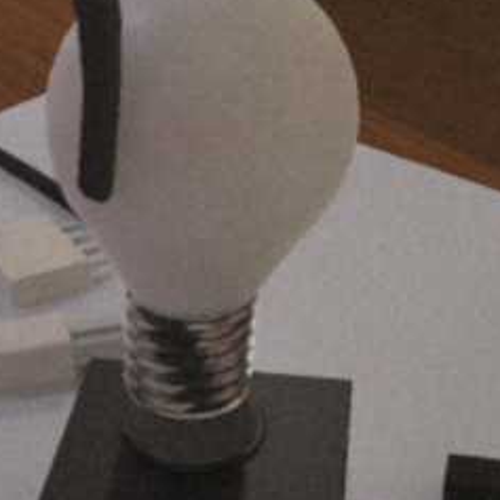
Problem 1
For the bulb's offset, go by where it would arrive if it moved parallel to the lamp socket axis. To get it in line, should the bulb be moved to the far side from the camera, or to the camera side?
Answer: To the camera side, 1.6 mm.
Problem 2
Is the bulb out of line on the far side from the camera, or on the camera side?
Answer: On the far side from the camera, 1.6 mm.
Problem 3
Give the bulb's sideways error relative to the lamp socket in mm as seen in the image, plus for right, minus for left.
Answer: -1.3 mm
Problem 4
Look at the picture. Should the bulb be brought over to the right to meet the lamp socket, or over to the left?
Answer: right
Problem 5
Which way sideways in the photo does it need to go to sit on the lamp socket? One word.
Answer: right
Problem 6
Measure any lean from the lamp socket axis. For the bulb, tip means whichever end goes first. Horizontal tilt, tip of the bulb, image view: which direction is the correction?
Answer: Right
